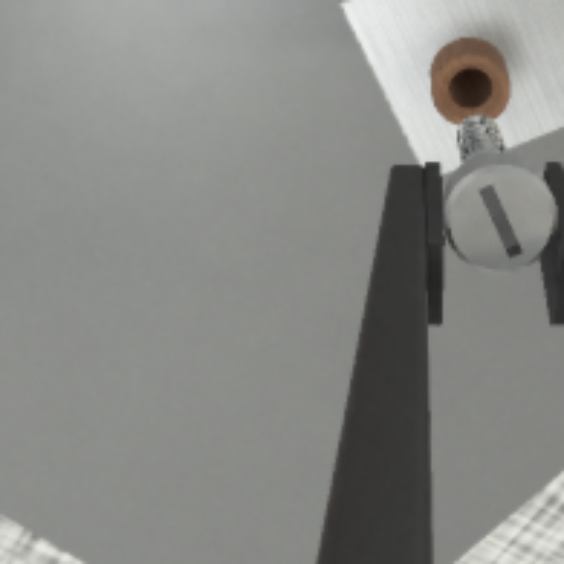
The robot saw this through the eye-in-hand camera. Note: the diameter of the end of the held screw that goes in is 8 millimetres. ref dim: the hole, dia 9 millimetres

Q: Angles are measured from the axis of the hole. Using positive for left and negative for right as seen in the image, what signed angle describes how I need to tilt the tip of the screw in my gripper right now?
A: -2°

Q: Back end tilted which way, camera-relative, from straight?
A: Toward the camera.

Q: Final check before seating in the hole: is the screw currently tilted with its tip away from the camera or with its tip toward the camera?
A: It is tilted with its tip 12° away from the camera.

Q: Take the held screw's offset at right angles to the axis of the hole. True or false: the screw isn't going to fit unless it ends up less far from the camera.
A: False

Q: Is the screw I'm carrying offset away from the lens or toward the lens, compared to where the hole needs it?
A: It's offset toward the lens.
